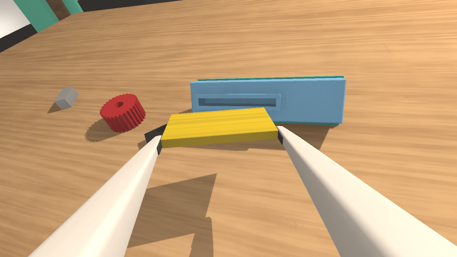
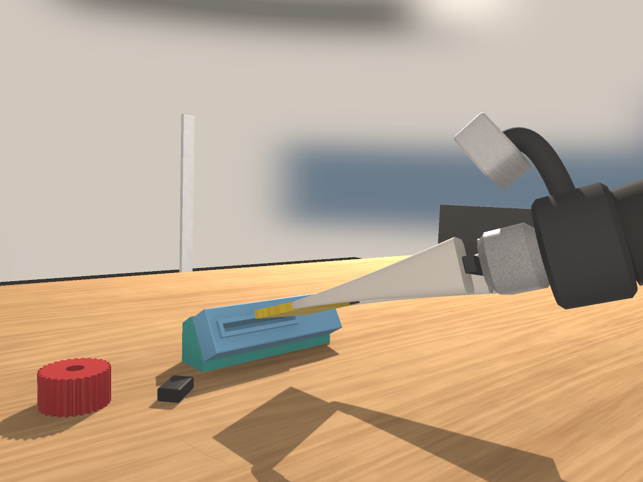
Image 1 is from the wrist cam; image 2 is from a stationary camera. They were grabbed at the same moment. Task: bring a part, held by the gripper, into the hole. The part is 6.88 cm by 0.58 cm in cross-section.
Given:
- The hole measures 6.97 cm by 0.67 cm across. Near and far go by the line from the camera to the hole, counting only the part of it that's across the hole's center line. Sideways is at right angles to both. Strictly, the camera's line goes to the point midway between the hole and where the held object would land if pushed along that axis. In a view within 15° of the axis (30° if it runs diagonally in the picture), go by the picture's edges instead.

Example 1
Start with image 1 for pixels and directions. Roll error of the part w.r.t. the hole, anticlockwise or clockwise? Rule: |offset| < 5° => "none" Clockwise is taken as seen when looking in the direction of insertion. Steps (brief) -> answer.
Across its leading end, its midline runs from (172, 117) to (263, 110)
Matched to the hole, that would run from (172, 117) to (263, 110)
So it's rolled about 0°
Answer: none

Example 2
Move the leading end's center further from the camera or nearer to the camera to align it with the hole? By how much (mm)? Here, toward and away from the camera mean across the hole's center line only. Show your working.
Image 1: leading end at (218, 114), hole at (235, 102)
Image 2: leading end at (281, 312), hole at (261, 321)
Let g be the gap along the axis, d the offset away from image 1's camera, and s the offset downward in image 1
s ≈ 1.9 mm
In image 1 it looks 15.3 mm out along the axis: 0.29 g + 0.96 d - 0.02 s = 15.3
In image 2 it looks 15.7 mm out along the axis: 0.62 g - 0.78 d + 0.13 s = 15.7
Solving: g = 32.6 mm, d = 6.1 mm
Answer: 6.1 mm nearer

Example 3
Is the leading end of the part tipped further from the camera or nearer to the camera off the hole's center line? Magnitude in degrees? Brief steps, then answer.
Leading end at (218, 114)
30 mm back along its center line: (219, 131)
If it were straight, that would be at (202, 123)
The difference has a component of 9.2 px nearer to the camera
At about 1.44 px/mm, that's 9.2 / 1.44 = 6.4 mm
Its tail end leans asin(6.4 / 30) = 12° that way, so its leading end points further from the camera
Answer: 12° further

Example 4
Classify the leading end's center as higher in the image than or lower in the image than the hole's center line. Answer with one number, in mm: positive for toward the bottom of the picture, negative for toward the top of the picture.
1.9

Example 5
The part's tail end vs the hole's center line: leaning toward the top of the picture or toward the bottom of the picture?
down

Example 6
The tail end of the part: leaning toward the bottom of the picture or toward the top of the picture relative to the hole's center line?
down
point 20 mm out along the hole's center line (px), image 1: (228, 105)
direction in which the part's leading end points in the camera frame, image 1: [-0.07, -0.42, 0.90]
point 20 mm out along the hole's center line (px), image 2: (275, 312)
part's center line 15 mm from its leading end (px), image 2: (298, 309)
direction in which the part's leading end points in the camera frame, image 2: [-0.86, 0.24, 0.44]
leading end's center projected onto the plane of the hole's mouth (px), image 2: (258, 327)
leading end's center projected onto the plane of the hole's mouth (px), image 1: (230, 107)

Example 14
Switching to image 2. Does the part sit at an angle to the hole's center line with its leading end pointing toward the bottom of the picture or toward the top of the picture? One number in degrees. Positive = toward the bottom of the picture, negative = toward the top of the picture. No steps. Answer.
-17

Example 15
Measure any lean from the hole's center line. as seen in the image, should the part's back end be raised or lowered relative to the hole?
it should be raised.
